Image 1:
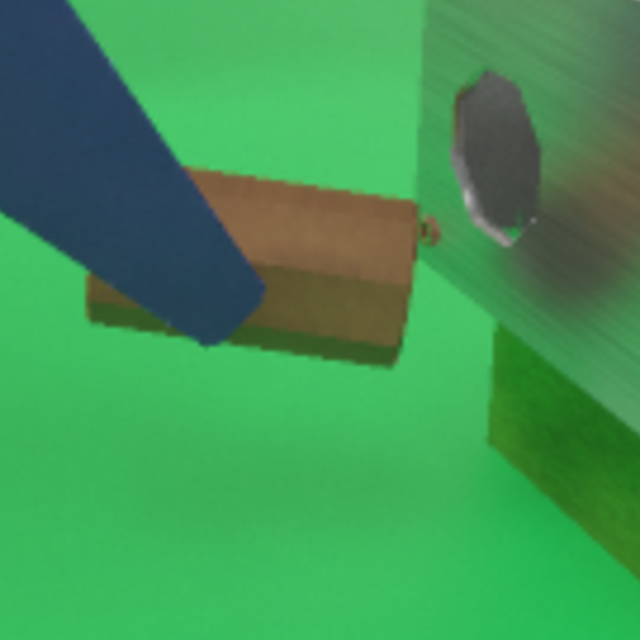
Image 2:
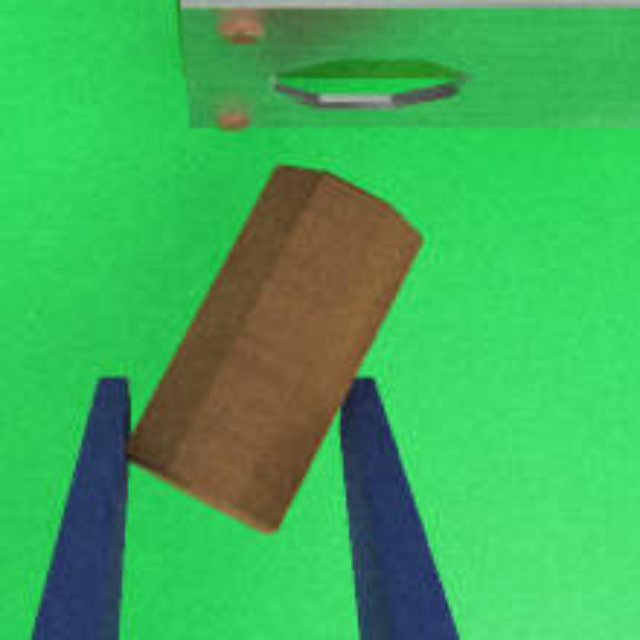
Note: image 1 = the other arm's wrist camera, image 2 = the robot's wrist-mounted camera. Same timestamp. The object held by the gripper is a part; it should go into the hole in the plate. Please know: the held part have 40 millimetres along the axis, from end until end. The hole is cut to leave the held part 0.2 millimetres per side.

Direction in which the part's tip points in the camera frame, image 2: [0.47, -0.87, 0.18]
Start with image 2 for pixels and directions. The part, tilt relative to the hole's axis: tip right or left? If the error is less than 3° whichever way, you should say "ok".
Right
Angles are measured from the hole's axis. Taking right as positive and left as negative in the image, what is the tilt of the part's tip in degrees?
26.6°
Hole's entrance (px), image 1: (494, 155)
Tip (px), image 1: (407, 285)
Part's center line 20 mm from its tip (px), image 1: (253, 262)
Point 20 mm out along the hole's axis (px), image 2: (368, 264)
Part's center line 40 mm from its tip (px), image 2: (196, 495)
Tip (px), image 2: (347, 207)
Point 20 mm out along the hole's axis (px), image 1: (352, 177)
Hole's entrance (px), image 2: (366, 86)
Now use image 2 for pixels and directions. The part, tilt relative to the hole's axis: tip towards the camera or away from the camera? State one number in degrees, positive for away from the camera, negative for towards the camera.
+11.0
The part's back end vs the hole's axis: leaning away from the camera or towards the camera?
Towards
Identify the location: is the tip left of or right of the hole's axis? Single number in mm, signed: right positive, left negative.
-2
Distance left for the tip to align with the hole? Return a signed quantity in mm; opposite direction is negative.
-2
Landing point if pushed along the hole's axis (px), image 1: (484, 272)
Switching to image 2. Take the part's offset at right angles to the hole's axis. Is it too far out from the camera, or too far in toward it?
Too far out from the camera, 16 mm.
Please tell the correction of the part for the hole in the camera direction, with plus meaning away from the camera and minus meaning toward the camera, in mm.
-16 mm
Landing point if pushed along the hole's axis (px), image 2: (346, 118)
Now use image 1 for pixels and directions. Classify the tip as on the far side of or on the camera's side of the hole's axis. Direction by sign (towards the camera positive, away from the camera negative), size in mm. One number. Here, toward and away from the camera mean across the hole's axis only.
-8
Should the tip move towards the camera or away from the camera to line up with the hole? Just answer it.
Towards
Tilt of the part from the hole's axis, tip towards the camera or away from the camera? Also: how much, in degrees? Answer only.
Towards, 22.8°
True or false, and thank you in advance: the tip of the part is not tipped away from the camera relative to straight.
True
